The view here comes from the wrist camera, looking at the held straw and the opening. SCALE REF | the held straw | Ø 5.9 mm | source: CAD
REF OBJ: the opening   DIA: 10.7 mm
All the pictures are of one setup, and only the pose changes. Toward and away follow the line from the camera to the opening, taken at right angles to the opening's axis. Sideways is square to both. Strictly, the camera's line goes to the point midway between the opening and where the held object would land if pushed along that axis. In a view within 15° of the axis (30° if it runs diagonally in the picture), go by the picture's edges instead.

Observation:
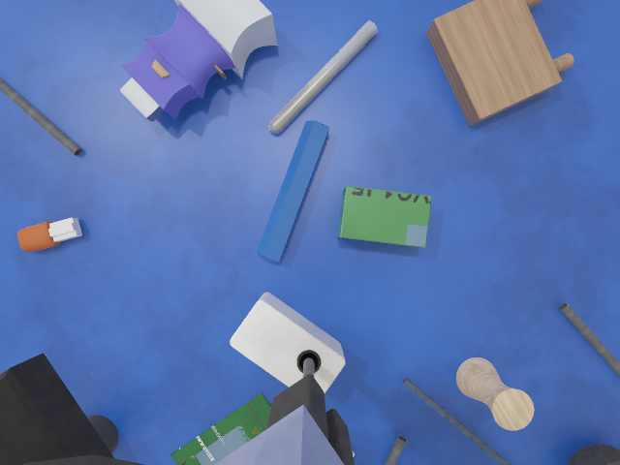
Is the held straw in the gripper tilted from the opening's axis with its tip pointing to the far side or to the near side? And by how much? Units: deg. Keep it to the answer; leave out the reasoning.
0°

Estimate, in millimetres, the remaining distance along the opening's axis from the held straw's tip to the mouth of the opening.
1.1 mm

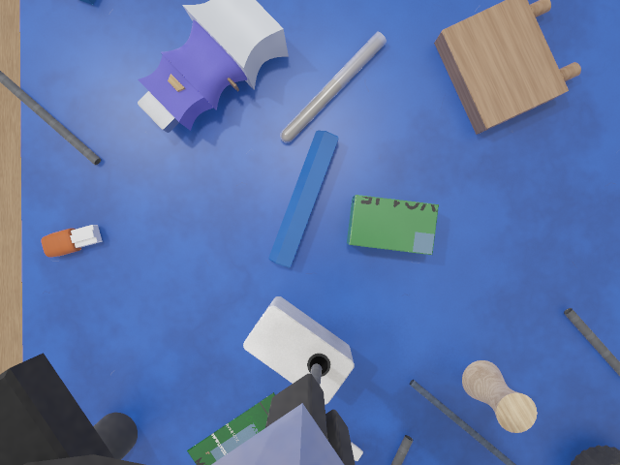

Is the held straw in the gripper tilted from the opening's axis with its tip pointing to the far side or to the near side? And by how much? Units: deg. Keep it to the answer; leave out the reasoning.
far side, 3°

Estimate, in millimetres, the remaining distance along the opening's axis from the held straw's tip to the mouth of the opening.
11.0 mm

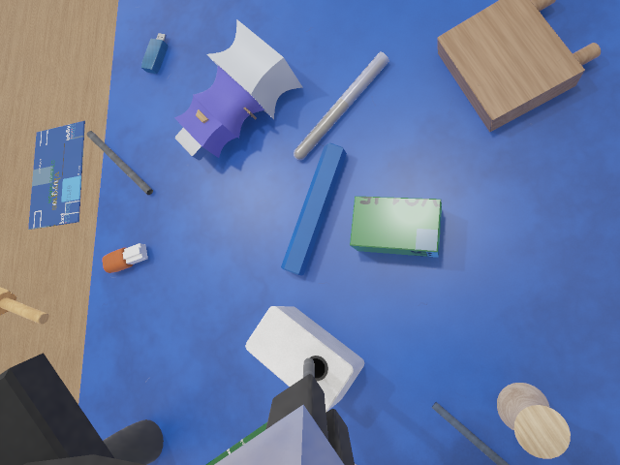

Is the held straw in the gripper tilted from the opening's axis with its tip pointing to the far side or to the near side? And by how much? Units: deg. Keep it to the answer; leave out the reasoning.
far side, 13°

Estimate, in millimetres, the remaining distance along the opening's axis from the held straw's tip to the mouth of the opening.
1.8 mm

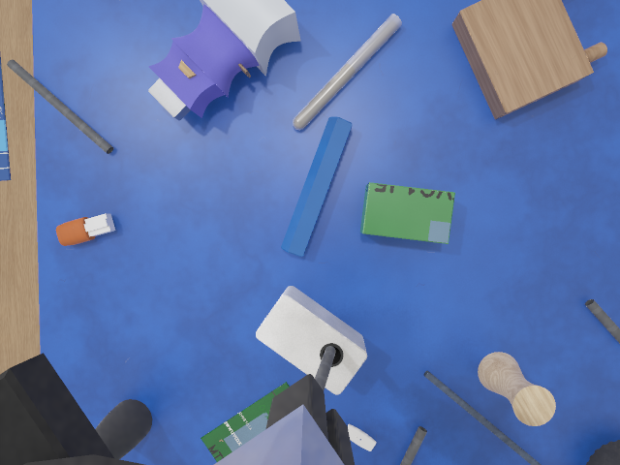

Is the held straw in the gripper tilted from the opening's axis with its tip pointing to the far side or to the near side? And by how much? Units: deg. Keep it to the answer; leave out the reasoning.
near side, 4°

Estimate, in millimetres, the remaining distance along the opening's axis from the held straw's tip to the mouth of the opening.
9.5 mm

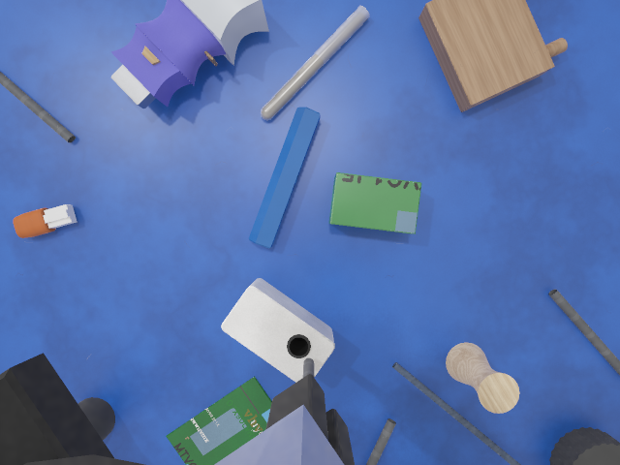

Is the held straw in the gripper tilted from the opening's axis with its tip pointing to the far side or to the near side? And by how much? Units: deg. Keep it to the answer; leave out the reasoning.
far side, 2°

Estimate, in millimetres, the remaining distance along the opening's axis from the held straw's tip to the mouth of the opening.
5.4 mm

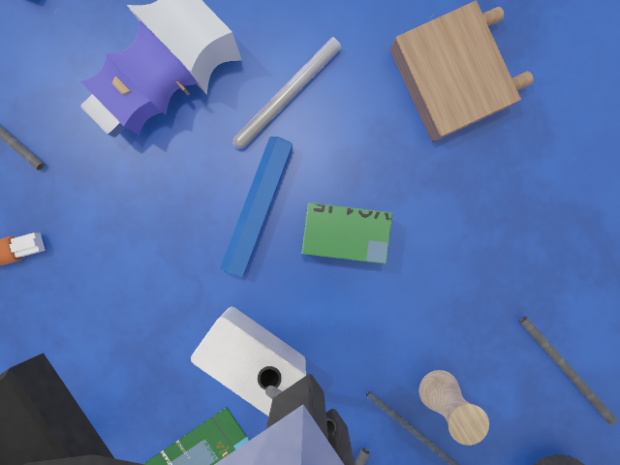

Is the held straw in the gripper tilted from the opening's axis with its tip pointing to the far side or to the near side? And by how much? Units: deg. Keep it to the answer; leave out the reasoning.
far side, 16°

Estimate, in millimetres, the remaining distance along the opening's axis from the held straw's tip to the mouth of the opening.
7.9 mm

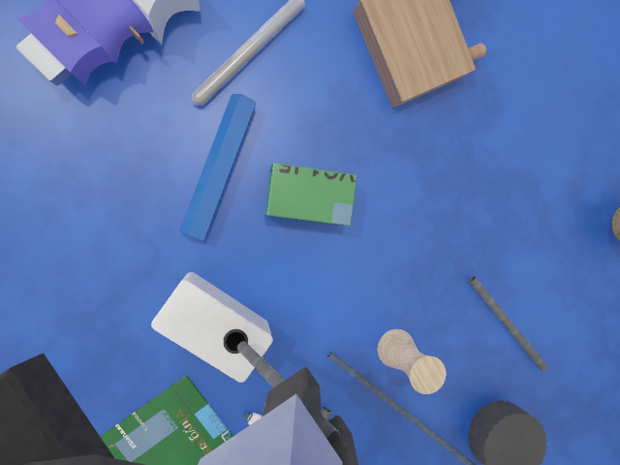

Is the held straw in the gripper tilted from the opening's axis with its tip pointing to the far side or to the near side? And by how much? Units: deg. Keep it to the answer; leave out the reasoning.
near side, 6°

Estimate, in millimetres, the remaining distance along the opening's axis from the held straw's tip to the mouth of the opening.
9.0 mm

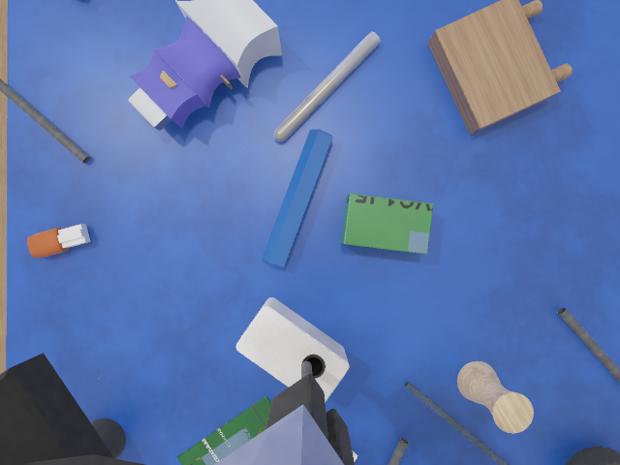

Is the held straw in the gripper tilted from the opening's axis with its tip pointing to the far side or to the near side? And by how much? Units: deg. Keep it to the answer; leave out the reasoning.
far side, 1°

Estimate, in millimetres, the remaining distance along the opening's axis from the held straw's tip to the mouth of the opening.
6.4 mm
